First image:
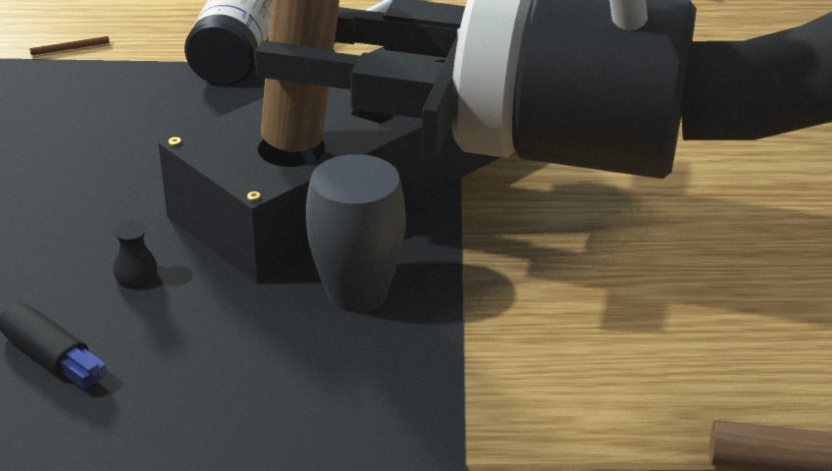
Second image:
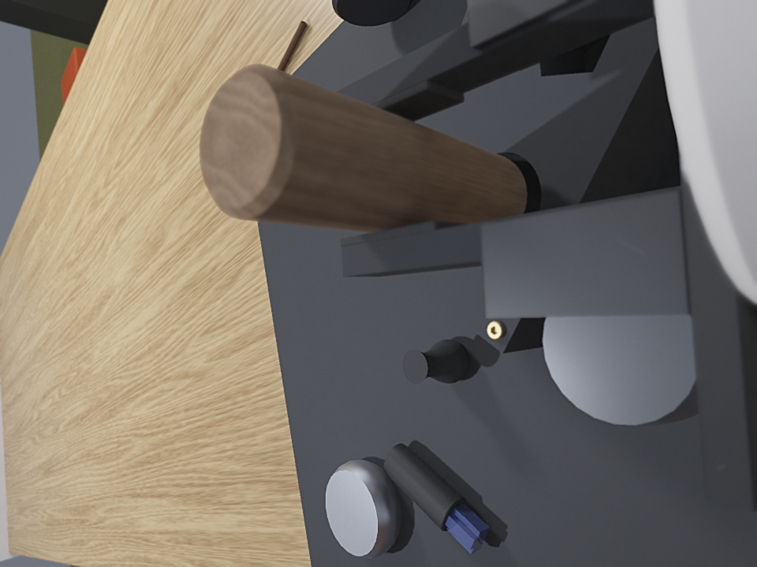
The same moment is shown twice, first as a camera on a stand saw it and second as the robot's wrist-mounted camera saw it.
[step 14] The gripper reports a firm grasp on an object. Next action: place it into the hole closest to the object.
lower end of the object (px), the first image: (291, 136)

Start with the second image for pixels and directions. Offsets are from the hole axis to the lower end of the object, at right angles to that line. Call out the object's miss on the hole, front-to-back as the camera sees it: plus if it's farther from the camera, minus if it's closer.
-1 mm

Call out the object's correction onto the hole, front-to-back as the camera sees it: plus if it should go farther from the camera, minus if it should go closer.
+1 mm
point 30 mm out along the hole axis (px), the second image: (438, 190)
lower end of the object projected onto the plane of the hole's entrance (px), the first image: (292, 149)
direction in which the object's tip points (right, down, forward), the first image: [-0.14, 0.77, 0.62]

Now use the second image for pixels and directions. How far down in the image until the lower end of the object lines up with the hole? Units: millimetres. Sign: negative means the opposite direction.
0
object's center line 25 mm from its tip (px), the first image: (296, 90)

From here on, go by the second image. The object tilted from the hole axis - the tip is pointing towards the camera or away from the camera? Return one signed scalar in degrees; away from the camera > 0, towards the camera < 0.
7.7

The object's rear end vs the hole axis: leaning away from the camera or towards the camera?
towards
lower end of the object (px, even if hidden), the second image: (487, 200)
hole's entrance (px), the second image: (498, 200)

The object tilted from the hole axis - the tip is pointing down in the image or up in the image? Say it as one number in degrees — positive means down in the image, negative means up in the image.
1.9

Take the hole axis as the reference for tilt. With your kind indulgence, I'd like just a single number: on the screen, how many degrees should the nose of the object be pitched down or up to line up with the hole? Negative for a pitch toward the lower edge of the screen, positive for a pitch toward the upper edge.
+1.9°
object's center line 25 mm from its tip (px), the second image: (445, 190)
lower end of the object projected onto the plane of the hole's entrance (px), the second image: (499, 202)
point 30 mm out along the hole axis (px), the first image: (288, 91)
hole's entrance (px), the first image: (291, 148)

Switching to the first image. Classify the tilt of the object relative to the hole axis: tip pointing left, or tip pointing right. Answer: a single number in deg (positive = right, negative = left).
-7.2

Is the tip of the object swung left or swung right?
It's swung left.
